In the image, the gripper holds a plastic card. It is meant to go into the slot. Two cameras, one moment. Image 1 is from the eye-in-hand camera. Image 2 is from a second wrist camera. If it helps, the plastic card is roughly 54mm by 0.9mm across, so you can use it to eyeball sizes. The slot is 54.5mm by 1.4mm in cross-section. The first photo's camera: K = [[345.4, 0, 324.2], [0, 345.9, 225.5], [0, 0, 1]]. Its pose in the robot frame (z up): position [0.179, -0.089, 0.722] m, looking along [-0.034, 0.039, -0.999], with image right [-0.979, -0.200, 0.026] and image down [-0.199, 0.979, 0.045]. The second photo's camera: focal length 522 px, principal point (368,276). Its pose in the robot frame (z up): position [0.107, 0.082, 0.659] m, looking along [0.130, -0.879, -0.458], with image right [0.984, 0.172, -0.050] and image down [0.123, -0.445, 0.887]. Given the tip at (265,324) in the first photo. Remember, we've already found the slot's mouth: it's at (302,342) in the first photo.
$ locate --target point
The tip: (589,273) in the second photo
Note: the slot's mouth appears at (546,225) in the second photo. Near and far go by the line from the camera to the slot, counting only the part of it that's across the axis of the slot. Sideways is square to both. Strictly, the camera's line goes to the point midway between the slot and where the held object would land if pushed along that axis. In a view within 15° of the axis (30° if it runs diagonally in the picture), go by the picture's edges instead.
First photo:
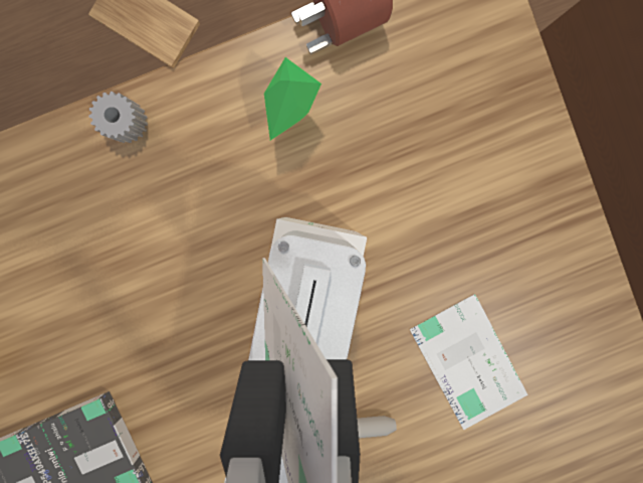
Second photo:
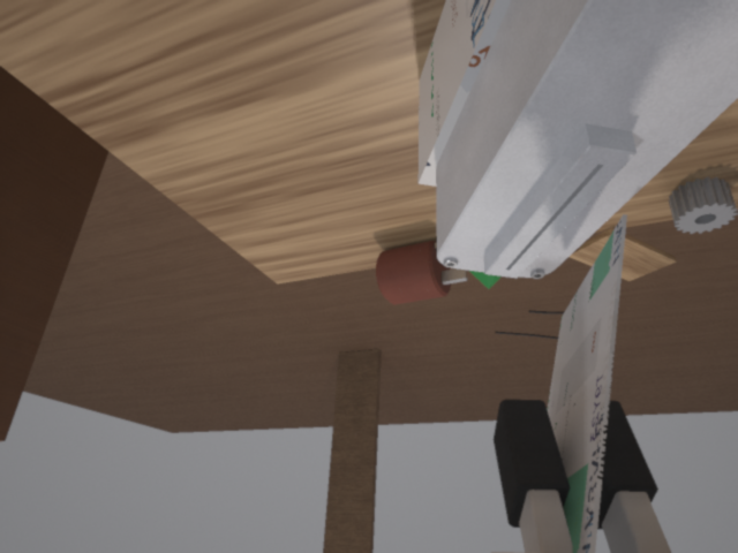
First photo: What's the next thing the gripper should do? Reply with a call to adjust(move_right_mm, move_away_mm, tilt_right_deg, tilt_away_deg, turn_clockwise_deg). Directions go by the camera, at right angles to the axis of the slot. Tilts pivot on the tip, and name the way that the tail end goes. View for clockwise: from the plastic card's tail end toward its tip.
adjust(16.6, 7.0, -16, -1, 13)
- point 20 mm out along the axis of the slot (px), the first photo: (300,363)
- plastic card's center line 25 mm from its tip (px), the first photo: (275,354)
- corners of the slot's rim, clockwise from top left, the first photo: (313,281), (316,282), (291,402), (288,401)
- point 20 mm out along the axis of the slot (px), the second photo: (554,289)
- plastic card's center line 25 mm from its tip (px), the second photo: (579,348)
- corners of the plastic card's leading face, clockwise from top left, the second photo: (621,217), (625,218), (565,315), (563,314)
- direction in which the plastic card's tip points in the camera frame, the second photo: [0.32, -0.81, 0.50]
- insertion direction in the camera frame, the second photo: [0.05, -0.89, 0.46]
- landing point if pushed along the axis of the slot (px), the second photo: (585,246)
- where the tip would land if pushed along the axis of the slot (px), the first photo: (268,317)
